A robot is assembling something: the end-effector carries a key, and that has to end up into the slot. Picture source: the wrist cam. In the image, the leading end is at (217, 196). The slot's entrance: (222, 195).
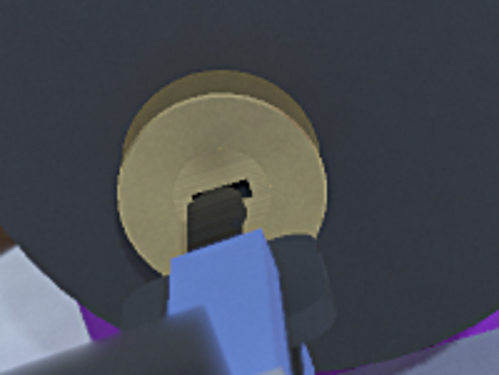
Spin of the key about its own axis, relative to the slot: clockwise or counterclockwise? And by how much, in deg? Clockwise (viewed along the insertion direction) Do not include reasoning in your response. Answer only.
counterclockwise, 3°

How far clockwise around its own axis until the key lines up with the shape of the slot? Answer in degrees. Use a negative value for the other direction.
3

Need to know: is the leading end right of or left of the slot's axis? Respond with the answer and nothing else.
left

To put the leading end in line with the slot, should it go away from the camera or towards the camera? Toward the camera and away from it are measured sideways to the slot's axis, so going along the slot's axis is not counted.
away

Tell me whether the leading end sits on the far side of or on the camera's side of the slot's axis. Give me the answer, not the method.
camera's side
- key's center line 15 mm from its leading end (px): (220, 232)
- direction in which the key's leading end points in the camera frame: [-0.01, -0.26, 0.96]
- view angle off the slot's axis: 19°
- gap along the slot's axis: 0.75 cm
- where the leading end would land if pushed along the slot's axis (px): (217, 178)
